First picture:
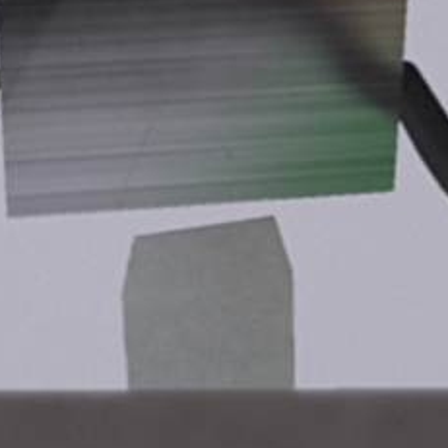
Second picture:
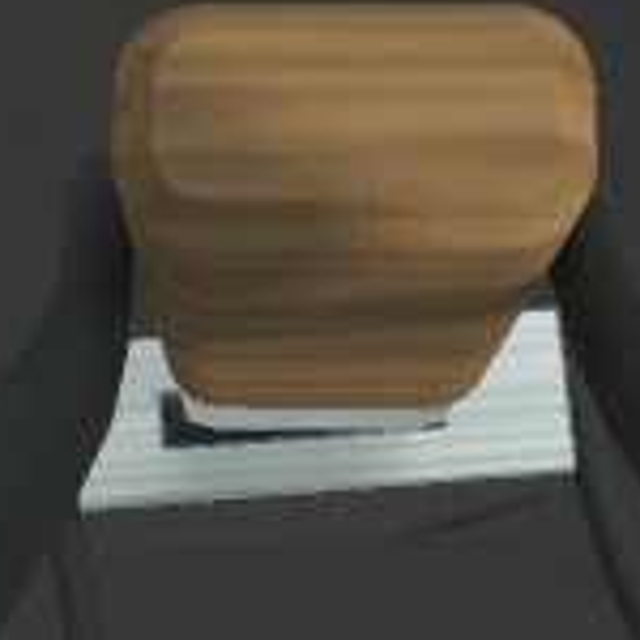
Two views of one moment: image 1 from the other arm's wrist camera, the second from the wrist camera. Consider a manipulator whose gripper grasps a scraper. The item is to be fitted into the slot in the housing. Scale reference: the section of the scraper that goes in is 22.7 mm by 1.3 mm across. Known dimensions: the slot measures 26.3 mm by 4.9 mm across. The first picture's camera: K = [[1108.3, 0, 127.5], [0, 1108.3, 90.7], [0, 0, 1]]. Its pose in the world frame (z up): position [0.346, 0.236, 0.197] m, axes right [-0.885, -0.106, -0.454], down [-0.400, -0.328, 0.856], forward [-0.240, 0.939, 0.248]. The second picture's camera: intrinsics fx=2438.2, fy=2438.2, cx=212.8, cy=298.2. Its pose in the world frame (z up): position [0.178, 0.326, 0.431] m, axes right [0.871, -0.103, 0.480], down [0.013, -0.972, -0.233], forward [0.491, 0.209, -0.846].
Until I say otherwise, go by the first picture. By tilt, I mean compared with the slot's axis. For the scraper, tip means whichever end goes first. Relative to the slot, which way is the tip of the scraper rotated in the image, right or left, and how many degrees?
Left, 3 degrees
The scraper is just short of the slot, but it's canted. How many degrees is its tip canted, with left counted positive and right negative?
+3°
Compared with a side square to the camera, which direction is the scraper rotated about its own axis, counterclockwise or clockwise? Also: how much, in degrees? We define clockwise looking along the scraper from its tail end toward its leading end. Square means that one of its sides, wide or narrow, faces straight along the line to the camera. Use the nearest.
clockwise, 15 degrees
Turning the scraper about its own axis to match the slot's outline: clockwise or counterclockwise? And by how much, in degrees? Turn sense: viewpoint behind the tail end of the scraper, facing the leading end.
counterclockwise, 5 degrees
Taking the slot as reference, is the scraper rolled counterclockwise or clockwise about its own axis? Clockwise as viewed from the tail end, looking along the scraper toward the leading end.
clockwise
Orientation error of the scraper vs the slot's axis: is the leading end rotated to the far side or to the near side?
far side
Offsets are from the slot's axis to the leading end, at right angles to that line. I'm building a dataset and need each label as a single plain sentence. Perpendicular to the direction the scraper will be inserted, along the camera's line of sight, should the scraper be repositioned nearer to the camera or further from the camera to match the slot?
It should be repositioned further from the camera.
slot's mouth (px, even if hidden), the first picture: [207, 179]
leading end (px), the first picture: [205, 226]
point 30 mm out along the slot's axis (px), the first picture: [205, 381]
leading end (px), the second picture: [313, 424]
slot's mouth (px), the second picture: [301, 409]
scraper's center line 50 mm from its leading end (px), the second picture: [325, 339]
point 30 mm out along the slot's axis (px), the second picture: [319, 348]
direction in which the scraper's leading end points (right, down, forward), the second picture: [0.02, 0.17, 0.98]
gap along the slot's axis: 5.4 mm
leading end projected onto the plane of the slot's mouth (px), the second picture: [310, 434]
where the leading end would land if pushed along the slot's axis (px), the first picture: [205, 187]
